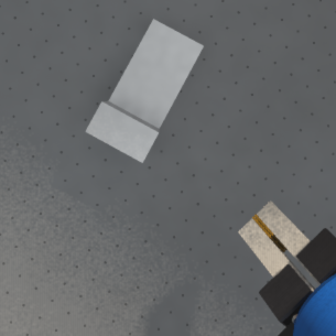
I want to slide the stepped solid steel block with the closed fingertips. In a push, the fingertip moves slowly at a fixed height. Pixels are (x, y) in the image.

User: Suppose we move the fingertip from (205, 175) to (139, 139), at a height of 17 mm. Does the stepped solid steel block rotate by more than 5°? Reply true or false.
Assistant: true
